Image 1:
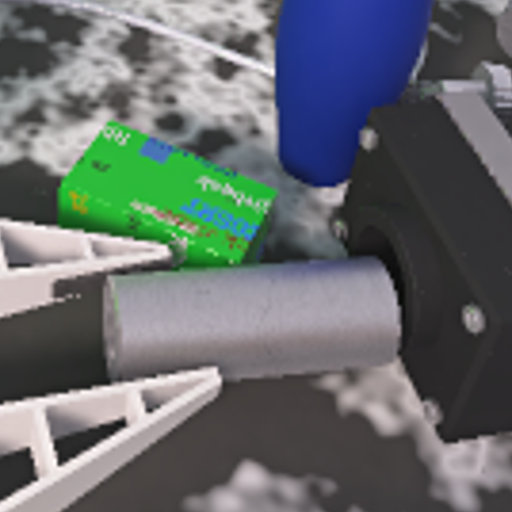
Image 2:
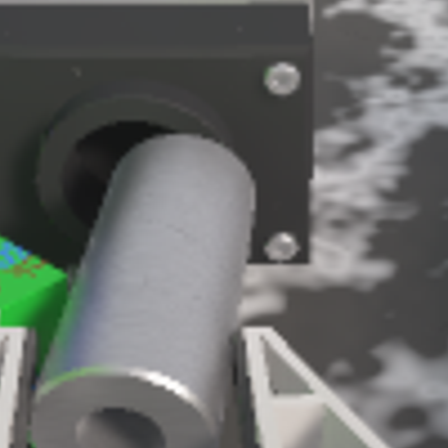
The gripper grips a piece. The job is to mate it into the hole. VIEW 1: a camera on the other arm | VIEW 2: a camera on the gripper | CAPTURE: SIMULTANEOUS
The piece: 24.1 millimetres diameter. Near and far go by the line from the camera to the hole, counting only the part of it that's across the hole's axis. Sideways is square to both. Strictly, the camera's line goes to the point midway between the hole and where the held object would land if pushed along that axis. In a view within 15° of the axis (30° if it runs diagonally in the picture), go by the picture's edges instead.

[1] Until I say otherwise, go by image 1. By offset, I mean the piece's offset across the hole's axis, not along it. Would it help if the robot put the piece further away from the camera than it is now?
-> Yes

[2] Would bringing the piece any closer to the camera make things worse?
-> Yes

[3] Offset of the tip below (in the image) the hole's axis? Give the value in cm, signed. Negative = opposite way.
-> +0.67

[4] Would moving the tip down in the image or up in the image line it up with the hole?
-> up

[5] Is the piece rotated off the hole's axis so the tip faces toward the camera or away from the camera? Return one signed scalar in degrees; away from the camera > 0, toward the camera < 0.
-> -3

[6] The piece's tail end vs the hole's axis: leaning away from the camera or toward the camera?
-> away

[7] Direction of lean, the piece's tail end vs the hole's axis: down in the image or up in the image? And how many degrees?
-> up, 4 degrees

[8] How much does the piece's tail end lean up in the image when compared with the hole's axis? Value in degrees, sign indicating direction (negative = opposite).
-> +4
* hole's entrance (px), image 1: (379, 279)
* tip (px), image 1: (378, 310)
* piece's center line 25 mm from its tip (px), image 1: (274, 318)
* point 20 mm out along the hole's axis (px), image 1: (301, 291)
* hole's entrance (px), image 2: (135, 183)
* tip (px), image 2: (182, 195)
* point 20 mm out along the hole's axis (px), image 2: (126, 246)
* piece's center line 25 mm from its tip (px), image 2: (162, 278)
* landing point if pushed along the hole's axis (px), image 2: (183, 183)
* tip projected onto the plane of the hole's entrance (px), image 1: (394, 307)
